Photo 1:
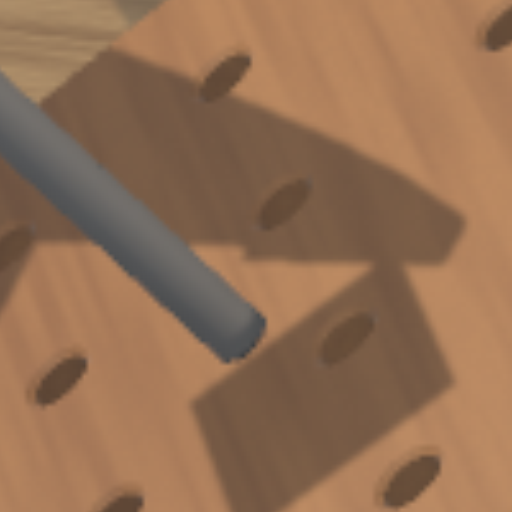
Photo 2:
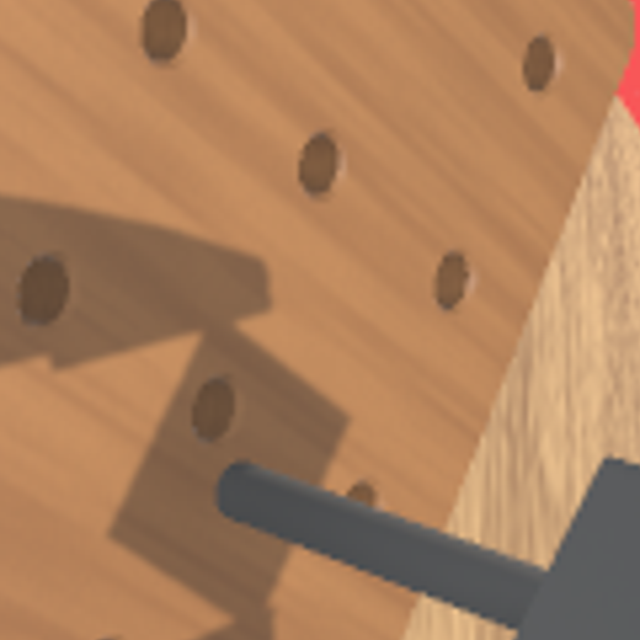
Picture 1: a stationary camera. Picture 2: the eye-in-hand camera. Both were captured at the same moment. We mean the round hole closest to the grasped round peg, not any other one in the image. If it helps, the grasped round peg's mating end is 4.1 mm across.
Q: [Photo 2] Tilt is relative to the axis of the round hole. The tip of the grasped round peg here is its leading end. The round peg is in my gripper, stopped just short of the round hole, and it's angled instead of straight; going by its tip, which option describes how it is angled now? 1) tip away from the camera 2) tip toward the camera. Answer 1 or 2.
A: 1
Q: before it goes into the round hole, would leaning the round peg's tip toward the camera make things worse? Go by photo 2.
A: no
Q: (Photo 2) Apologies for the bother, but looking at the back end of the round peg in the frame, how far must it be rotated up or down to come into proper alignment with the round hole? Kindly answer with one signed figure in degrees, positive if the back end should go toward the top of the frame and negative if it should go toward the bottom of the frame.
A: +3°
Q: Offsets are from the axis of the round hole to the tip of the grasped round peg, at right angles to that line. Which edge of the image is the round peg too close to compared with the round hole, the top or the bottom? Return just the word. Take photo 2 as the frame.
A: bottom
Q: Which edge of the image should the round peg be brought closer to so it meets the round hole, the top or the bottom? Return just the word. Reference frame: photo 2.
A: top
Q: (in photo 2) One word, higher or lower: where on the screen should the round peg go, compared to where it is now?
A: higher
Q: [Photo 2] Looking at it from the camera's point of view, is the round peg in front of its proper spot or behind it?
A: front
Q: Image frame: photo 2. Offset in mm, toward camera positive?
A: 1.0 mm
